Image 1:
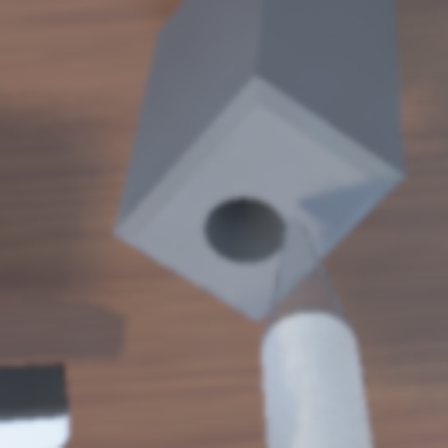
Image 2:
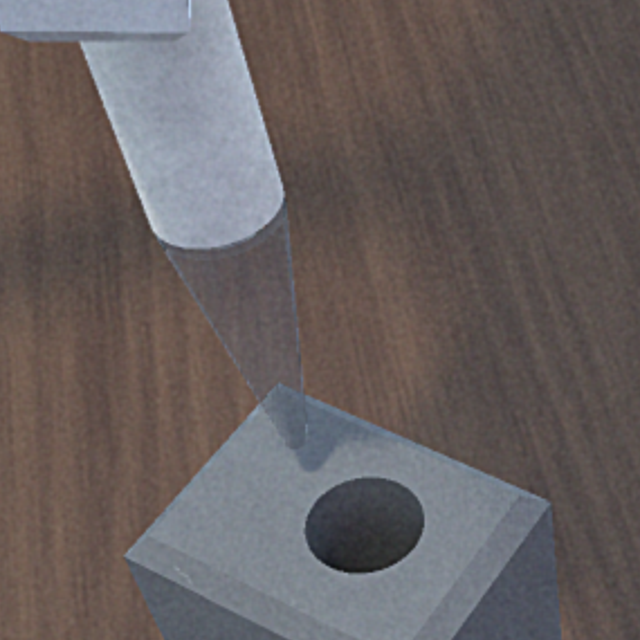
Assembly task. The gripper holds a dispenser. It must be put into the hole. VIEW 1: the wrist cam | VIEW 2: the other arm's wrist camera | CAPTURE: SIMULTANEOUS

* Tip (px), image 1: (295, 223)
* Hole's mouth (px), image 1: (245, 231)
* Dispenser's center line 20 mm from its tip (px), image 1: (307, 336)
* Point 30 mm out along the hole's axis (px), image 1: (227, 418)
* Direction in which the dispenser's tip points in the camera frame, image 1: [-0.08, -0.52, 0.85]
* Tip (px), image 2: (297, 440)
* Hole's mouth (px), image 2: (364, 524)
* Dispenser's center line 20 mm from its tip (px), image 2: (225, 231)
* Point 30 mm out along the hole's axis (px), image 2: (291, 231)
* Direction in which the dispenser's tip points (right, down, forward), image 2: [0.11, 0.63, 0.77]
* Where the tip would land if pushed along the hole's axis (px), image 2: (306, 474)
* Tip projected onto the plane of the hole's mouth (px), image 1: (296, 200)
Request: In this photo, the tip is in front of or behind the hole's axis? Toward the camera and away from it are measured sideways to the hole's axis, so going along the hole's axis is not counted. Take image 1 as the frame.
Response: In front
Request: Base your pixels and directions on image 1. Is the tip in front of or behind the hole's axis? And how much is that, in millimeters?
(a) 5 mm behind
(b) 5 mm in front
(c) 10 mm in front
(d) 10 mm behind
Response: b
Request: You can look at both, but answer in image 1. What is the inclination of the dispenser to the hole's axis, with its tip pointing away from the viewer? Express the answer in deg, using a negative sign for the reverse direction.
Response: +3
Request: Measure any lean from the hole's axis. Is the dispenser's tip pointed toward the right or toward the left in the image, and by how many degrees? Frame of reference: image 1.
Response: Toward the left, 5°
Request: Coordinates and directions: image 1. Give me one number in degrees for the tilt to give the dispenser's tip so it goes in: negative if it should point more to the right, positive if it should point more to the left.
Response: -5°
